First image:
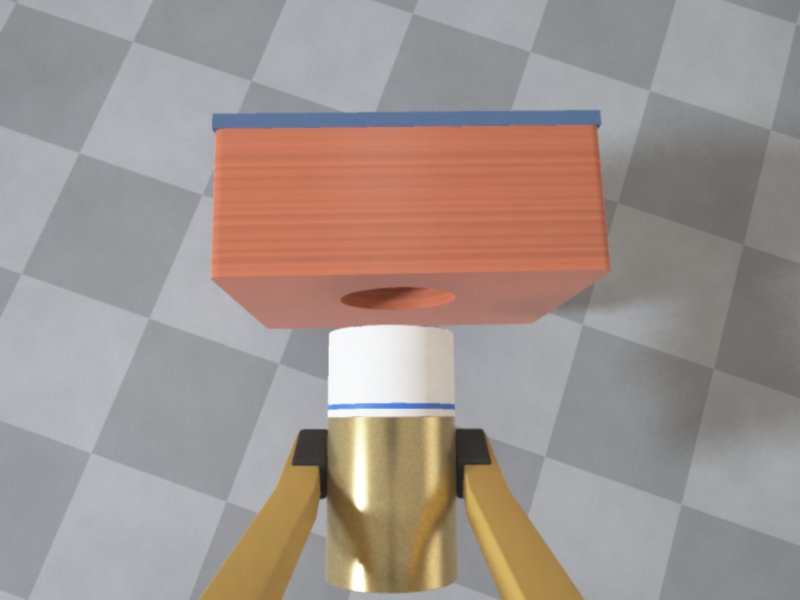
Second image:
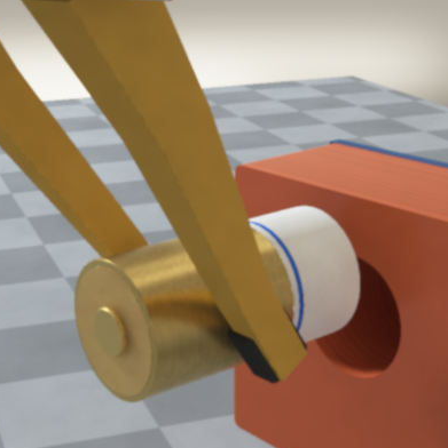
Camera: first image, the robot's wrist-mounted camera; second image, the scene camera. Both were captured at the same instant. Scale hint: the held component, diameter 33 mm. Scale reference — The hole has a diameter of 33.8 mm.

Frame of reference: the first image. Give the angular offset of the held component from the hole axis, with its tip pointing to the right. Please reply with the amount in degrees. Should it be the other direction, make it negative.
1.3
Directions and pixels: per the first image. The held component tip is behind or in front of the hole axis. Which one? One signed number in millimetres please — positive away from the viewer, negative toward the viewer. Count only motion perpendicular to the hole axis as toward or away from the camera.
-15.3
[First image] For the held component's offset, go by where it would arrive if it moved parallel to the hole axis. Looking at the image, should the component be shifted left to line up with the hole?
No
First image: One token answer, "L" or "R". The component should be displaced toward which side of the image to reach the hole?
R
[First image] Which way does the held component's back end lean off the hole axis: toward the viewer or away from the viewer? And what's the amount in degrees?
0.0 deg
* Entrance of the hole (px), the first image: [397, 299]
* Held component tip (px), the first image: [391, 333]
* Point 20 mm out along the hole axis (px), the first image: [399, 367]
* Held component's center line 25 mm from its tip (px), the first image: [391, 429]
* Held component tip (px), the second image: [313, 270]
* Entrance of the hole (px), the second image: [351, 316]
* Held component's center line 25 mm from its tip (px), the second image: [237, 293]
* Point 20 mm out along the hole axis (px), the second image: [296, 336]
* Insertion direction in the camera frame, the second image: [0.79, -0.27, 0.55]
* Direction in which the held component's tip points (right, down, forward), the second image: [0.80, -0.27, 0.53]
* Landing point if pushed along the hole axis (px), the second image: [347, 259]
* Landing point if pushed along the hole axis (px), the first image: [390, 288]
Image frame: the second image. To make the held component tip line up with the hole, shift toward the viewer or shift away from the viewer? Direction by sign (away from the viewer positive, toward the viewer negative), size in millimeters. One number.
5.4
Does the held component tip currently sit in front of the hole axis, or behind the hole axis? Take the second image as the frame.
In front
